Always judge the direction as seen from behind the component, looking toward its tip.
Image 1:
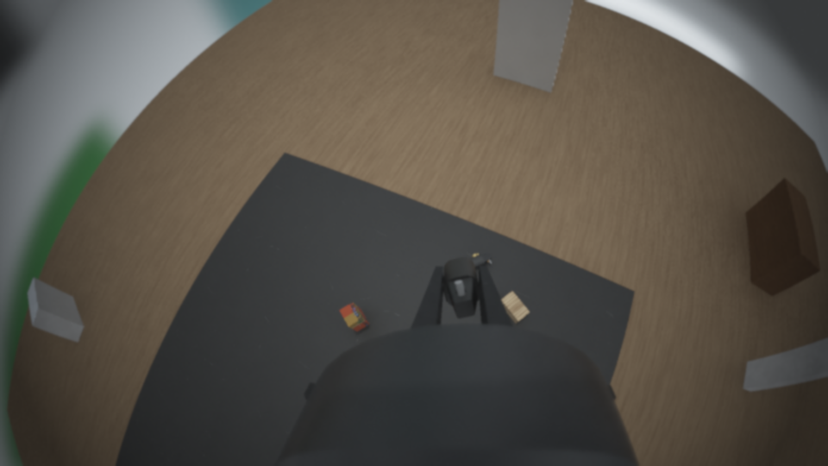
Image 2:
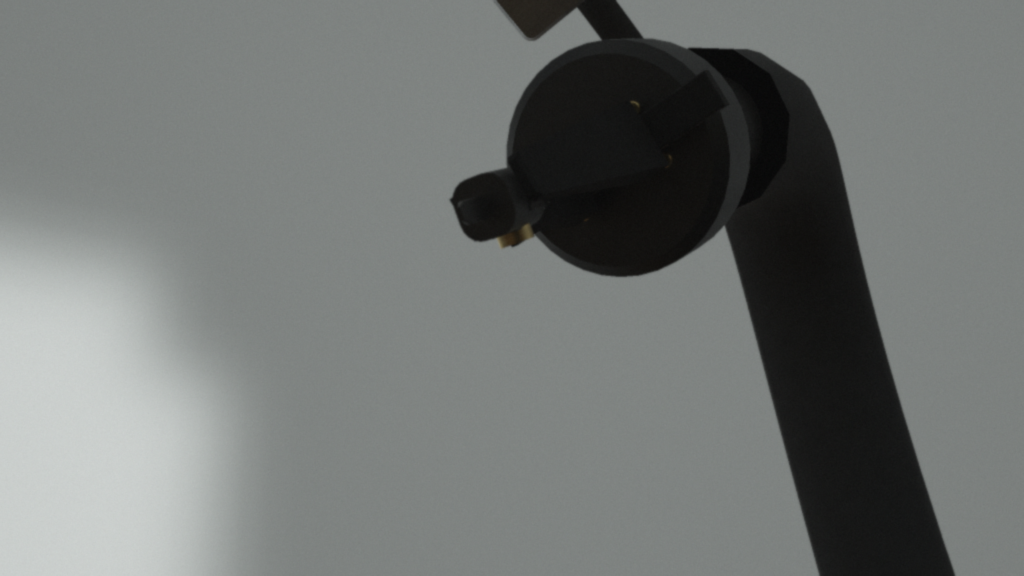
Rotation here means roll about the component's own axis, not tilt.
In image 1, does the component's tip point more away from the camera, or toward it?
Away

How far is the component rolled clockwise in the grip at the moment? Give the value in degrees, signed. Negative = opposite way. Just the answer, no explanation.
-13
